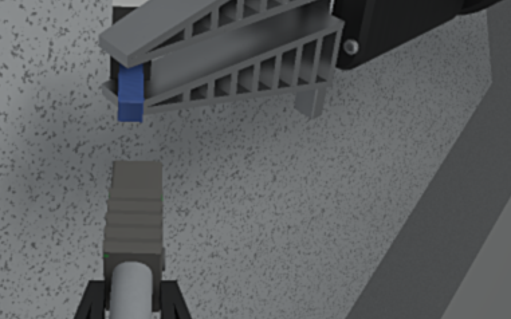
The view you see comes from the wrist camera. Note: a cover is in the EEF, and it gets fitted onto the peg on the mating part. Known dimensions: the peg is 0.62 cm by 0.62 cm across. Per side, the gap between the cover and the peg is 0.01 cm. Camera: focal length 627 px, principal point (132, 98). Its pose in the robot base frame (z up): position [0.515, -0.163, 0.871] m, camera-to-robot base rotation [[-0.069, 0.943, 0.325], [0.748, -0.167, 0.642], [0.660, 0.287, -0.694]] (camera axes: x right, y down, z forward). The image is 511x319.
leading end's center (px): (137, 178)
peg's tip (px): (130, 112)
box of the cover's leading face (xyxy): [113, 159, 162, 197]
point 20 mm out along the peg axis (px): (130, 164)
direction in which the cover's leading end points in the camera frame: [0.04, -0.54, 0.84]
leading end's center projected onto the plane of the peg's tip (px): (137, 128)
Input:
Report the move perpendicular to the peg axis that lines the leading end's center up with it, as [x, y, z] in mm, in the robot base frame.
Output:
[-4.5, -2.2, -0.4]
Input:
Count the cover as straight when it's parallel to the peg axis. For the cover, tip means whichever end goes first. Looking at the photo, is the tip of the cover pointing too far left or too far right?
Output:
It's pointing too far right.
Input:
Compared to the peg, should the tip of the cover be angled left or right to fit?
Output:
Left.
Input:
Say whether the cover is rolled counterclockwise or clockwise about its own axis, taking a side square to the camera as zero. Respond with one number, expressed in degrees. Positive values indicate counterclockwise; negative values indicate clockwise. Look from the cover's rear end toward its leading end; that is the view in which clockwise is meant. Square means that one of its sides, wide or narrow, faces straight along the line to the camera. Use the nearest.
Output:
+2
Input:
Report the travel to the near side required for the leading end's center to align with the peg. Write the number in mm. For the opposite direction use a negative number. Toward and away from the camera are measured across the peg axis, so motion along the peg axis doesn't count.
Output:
+4.8
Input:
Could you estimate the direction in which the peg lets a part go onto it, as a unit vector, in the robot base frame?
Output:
[-0.23, 0.63, -0.74]
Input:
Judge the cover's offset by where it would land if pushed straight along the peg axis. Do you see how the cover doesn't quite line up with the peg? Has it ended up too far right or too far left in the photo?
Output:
It's ended up too far right.
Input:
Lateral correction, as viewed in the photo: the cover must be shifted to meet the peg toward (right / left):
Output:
Left
